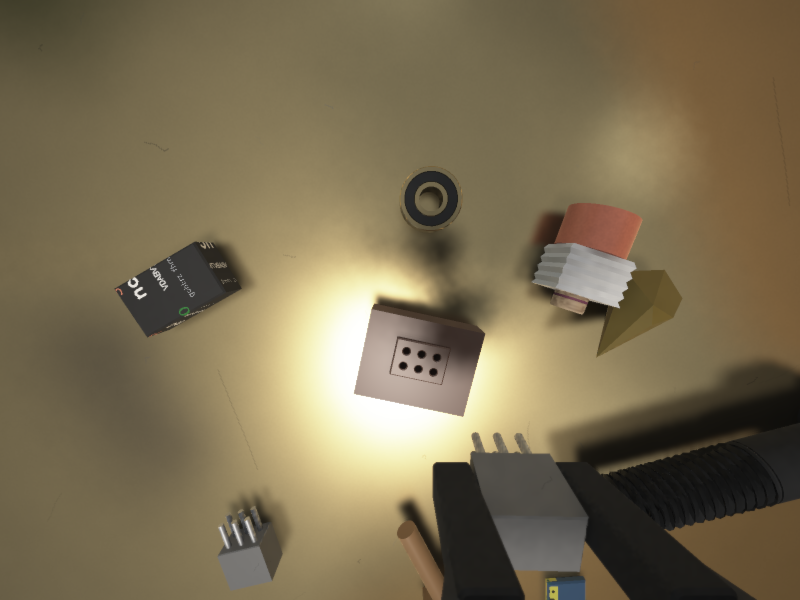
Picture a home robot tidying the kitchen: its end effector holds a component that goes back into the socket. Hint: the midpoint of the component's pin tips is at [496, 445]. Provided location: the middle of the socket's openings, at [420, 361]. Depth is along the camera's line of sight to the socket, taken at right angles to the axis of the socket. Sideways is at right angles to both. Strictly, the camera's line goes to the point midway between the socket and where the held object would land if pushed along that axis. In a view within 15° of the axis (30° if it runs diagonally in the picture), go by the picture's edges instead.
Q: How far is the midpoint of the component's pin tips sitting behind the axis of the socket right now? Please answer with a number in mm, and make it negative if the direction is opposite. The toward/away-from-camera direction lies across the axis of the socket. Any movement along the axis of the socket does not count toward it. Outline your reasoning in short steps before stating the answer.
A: Tip at [496, 445], socket at [420, 361]
Gap along the axis ≈ 30.3 mm
Pushed straight in, it lands at [469, 392]
Its miss has a component of 44.8 px away from the viewer
Scale that way ≈ 2.91 px/mm
Offset = 44.8 / 2.91 = 15.4 mm
Answer: +15.4

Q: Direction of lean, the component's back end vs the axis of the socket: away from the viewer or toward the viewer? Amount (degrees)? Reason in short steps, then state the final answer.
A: Tip at [496, 445]
20 mm back along its center line: [524, 518]
If it were straight, that would be at [528, 510]
The difference has a component of 7.2 px away from the viewer
At about 4.95 px/mm, that's 7.2 / 4.95 = 1.5 mm
Its back end leans asin(1.5 / 20) = 4° that way, so its tip points toward the viewer
Answer: Away, 4°

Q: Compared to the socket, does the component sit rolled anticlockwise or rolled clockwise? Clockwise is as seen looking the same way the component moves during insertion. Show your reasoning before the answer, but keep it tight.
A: Across its tip, its midline runs from [471, 445] to [520, 445]
Matched to the socket, that would run from [472, 440] to [519, 450]
So it's rolled about 12° anticlockwise
Answer: Anticlockwise

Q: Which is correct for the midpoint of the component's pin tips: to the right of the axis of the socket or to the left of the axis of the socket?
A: Right

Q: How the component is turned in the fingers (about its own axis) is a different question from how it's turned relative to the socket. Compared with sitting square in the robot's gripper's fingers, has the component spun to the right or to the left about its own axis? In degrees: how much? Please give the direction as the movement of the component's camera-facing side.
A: 0°

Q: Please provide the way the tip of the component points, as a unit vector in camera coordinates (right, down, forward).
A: [0.03, -0.23, 0.97]

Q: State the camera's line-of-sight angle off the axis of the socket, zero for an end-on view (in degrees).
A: 19°
